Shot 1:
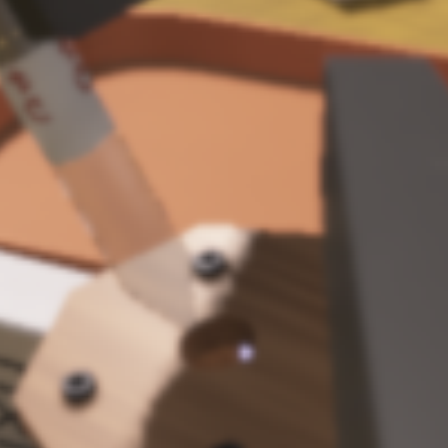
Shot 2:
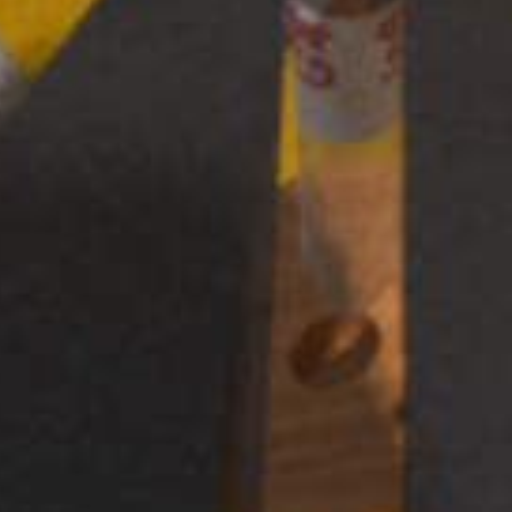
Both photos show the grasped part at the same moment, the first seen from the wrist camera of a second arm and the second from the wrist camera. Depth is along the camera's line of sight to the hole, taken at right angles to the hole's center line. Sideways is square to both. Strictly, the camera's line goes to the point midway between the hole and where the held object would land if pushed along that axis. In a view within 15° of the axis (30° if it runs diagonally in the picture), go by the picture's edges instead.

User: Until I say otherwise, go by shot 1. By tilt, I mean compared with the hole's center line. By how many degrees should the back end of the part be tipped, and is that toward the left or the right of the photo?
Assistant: 14°, toward the right.
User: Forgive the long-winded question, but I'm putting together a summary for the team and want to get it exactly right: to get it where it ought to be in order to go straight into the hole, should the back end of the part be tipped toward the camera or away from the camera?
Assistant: Toward
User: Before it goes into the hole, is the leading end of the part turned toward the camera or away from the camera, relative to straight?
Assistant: toward
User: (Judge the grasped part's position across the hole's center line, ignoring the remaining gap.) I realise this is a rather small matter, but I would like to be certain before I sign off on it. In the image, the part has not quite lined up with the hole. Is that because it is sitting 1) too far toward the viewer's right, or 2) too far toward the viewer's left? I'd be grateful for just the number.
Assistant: 2
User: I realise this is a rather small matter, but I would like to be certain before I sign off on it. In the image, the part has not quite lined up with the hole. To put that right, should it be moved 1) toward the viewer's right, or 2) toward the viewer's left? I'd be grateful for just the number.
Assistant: 1
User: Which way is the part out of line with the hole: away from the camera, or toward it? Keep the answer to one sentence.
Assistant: It is out of line away from the camera.
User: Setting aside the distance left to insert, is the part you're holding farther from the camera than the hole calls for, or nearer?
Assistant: Farther
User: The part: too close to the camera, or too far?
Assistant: Too far
